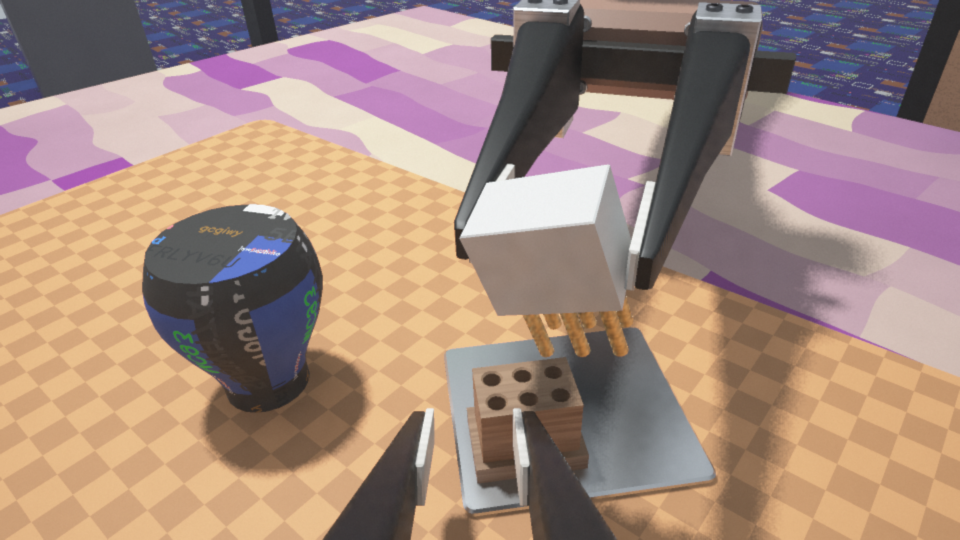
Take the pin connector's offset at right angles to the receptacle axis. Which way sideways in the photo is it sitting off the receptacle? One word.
right

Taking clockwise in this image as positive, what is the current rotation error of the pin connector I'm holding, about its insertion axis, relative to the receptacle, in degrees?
+26°

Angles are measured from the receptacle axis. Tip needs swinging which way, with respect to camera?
Toward the camera.

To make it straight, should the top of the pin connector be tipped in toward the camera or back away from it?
It should be tipped 5 degrees back away from the camera.

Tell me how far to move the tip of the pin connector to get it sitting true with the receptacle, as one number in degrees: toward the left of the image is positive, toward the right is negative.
18°

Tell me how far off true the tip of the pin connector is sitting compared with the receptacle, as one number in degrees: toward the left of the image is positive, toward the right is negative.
-18°

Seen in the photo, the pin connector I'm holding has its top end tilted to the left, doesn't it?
Yes

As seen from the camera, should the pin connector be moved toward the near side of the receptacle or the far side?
far
